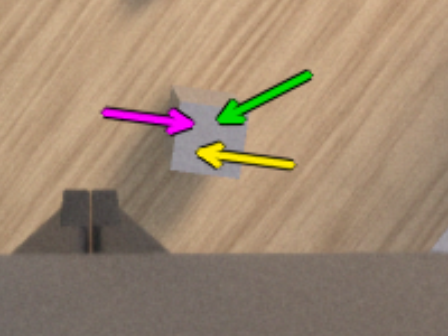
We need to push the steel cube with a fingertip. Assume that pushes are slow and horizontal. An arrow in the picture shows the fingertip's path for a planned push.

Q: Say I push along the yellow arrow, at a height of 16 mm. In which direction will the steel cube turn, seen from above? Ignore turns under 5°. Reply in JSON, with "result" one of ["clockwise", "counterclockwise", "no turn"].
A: {"result": "clockwise"}
